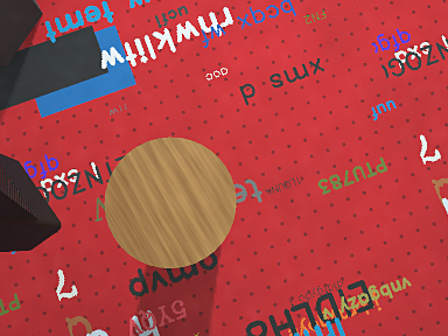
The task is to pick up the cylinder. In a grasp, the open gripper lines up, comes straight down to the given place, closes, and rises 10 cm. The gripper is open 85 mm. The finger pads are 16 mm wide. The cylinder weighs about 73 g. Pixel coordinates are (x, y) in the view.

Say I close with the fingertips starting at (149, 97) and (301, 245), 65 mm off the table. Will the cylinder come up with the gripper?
No
